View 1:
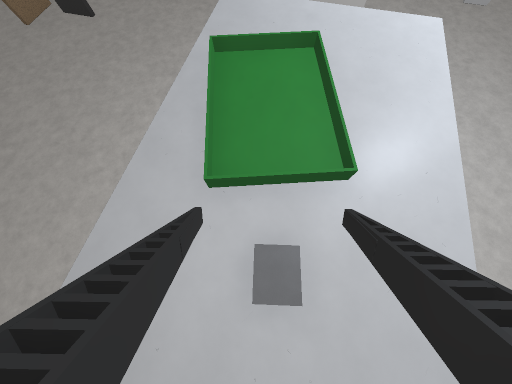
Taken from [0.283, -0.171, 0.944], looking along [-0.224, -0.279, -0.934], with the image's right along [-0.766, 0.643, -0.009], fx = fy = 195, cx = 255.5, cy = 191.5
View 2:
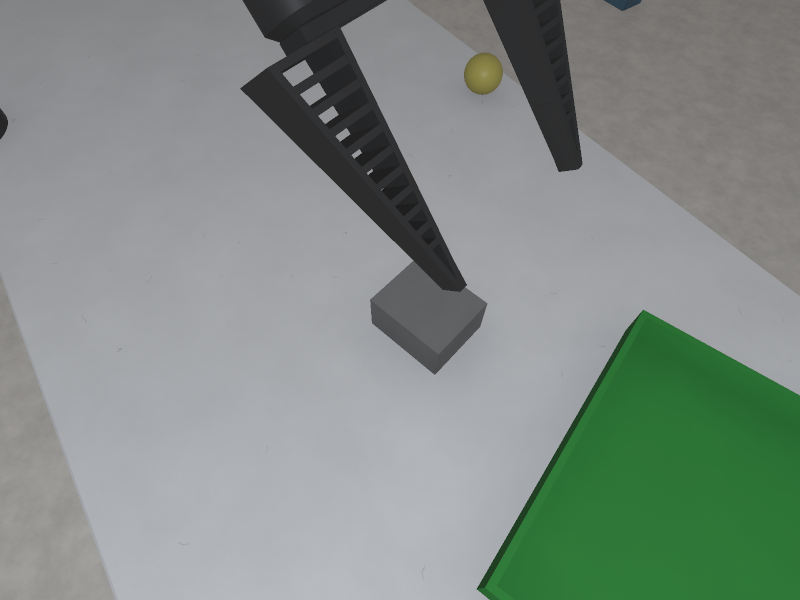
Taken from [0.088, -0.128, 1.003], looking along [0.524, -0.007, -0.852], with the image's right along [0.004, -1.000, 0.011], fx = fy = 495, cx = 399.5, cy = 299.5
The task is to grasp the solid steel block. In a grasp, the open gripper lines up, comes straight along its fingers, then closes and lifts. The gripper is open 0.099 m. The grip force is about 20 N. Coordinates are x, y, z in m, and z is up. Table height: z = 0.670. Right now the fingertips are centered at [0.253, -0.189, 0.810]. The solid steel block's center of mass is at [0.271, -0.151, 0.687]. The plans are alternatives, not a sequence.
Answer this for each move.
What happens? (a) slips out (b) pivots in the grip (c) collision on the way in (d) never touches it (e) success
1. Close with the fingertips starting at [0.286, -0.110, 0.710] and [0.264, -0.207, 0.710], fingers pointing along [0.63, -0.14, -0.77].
d
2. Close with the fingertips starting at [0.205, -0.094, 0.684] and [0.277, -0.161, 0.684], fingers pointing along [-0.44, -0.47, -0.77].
c
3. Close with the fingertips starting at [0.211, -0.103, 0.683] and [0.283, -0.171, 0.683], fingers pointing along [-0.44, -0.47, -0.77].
c
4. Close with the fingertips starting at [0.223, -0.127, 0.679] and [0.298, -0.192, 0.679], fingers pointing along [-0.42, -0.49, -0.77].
e
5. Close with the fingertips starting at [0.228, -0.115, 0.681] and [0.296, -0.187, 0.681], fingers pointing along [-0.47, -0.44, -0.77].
e
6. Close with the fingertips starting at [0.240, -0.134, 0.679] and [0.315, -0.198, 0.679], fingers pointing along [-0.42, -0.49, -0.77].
e
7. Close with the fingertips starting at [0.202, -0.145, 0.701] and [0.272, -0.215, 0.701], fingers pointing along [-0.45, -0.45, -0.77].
a
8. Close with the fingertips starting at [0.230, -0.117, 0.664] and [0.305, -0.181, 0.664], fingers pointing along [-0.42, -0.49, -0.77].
c
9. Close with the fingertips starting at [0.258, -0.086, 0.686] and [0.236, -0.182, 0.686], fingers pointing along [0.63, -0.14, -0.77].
a
